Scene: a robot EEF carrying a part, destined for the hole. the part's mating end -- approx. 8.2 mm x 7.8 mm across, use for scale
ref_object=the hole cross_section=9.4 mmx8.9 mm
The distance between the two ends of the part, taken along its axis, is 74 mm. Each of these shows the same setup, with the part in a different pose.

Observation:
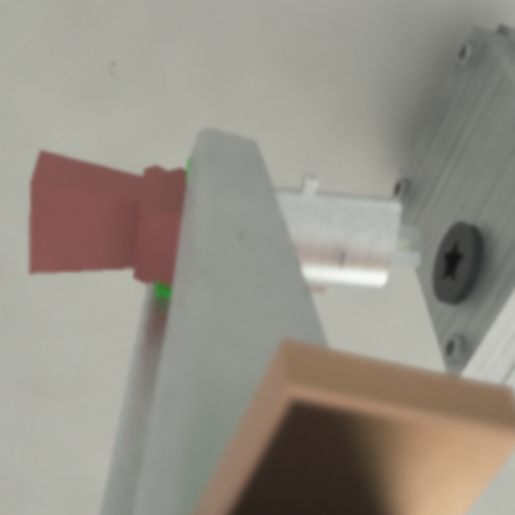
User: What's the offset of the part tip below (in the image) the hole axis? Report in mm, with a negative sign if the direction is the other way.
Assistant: -0.9

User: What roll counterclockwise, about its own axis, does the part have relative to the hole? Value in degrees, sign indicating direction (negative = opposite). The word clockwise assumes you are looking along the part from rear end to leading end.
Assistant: 0.0

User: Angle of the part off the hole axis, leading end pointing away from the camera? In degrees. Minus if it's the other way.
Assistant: -6.0

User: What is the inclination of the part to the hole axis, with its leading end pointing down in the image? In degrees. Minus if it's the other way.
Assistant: -9.1

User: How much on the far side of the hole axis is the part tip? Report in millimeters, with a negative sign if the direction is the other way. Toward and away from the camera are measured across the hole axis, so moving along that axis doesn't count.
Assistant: -2.3

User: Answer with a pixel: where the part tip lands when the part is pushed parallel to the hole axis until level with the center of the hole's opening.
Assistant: [458, 259]

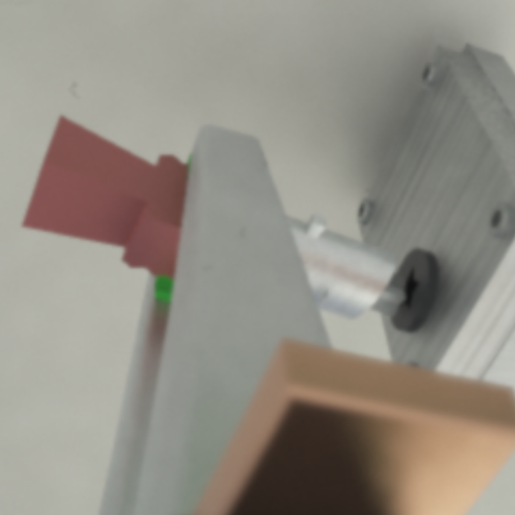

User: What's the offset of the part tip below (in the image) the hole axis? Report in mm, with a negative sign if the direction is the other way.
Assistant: +2.0

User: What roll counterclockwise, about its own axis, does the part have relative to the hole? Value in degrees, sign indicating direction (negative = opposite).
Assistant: -18.8

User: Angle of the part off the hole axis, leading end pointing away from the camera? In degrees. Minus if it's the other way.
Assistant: +0.2

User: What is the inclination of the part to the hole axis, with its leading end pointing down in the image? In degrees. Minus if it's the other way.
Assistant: +4.7

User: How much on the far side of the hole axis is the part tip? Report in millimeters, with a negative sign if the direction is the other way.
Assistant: +1.5

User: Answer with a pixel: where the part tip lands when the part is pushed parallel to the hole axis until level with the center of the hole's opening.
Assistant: [403, 298]

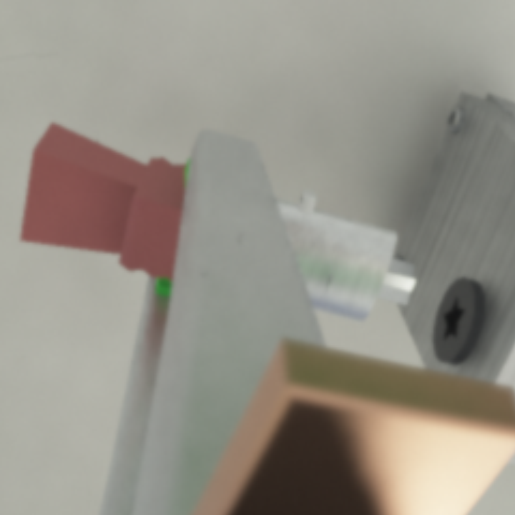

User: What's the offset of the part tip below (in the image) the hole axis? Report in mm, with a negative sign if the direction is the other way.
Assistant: -3.9

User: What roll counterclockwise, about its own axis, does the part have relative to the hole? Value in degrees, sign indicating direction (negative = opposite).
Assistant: -10.9

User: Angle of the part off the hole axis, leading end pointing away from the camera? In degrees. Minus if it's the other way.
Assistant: -8.4

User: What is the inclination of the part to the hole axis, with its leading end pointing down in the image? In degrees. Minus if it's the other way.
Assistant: +0.6

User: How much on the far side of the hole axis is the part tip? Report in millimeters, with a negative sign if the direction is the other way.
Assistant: +3.3

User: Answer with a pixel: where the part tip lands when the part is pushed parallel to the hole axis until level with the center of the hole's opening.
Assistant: [451, 298]

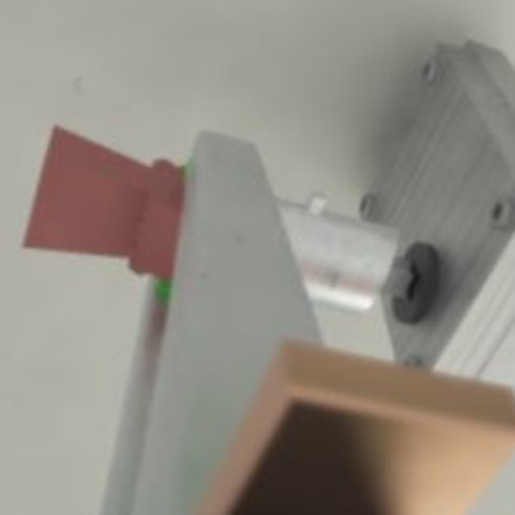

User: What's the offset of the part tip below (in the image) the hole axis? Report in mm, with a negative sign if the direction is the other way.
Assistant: 0.0

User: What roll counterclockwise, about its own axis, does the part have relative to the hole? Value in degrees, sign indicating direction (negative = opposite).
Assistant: 0.0

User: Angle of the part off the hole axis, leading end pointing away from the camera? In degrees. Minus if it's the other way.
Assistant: 0.0

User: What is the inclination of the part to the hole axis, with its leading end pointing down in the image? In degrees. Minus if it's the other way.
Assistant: 0.0

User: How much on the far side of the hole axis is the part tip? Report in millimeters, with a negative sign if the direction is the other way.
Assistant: 0.0

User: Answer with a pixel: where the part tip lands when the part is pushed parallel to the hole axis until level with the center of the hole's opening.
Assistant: [410, 282]

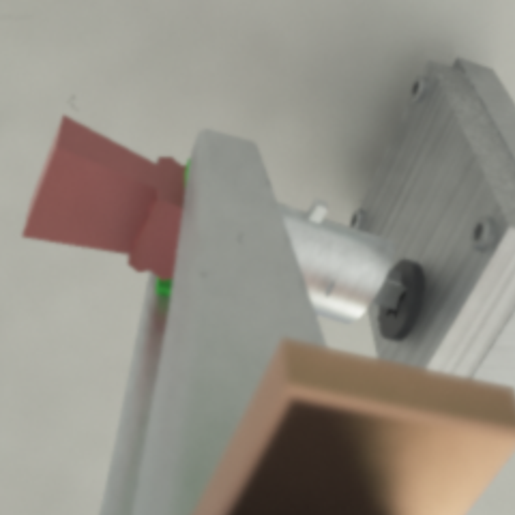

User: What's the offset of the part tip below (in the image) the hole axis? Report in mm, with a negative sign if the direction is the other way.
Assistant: -1.2

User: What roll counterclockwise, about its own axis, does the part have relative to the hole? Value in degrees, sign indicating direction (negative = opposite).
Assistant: 0.0

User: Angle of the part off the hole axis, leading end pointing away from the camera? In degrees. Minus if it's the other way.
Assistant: +4.7

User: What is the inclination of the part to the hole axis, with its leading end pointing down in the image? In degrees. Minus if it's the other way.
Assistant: +3.5

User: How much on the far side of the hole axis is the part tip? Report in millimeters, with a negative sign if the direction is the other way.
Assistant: -0.4

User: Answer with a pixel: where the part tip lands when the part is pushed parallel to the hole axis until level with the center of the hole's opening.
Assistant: [398, 293]

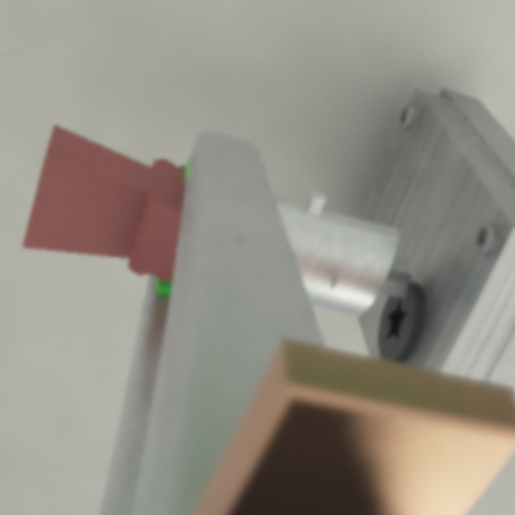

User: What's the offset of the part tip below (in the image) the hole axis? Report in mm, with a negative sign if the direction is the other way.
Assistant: -8.1

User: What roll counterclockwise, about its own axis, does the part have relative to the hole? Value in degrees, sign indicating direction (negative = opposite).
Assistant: -6.8

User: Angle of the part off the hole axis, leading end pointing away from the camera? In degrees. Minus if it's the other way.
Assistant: 0.0

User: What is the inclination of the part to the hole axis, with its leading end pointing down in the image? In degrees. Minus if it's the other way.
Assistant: 0.0

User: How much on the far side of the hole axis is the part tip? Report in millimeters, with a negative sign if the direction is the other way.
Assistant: +0.4

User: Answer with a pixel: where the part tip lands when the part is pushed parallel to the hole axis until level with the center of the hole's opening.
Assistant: [405, 280]
